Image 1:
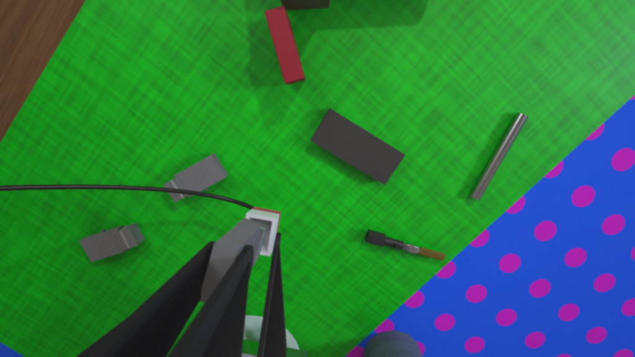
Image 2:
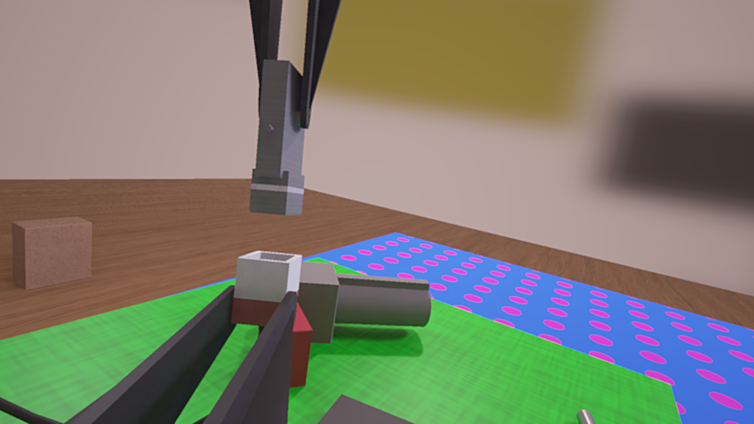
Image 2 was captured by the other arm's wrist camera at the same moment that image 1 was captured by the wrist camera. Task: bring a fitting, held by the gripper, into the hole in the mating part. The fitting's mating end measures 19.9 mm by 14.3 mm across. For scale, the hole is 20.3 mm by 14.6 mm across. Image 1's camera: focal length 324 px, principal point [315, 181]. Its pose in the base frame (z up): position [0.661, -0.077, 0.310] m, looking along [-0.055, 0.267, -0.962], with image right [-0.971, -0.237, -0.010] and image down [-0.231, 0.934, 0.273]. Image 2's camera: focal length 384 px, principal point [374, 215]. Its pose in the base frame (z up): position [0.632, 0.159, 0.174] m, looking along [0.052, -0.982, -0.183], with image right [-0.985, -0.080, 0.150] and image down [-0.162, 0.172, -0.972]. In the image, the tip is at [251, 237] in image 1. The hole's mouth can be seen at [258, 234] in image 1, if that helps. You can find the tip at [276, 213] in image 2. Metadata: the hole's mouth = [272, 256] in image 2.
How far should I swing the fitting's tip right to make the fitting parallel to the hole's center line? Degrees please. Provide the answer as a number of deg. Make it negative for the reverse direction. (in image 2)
-1
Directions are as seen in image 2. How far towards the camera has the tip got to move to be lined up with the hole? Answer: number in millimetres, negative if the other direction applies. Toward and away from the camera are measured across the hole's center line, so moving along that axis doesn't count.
2.9
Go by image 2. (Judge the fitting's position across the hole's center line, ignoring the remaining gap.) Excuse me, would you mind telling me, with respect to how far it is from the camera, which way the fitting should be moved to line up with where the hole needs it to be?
Nearer the camera
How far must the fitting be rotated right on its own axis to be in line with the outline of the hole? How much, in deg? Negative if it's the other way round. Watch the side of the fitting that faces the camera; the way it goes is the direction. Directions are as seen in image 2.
7
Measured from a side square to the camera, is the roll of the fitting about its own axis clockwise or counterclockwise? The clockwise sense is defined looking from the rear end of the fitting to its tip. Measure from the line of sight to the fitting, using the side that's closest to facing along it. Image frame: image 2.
clockwise
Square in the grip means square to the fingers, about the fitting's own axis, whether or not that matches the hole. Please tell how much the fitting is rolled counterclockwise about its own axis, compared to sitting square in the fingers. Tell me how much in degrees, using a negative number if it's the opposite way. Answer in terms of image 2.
-11
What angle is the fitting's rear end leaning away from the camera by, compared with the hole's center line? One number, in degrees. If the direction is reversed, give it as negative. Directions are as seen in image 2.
-1
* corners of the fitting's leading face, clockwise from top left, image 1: [245, 218], [267, 225], [258, 256], [236, 249]
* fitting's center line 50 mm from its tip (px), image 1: [222, 270]
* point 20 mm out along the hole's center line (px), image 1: [251, 243]
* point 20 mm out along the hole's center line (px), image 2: [277, 205]
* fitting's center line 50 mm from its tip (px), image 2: [286, 88]
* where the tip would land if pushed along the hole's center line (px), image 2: [272, 255]
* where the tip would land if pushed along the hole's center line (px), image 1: [257, 230]
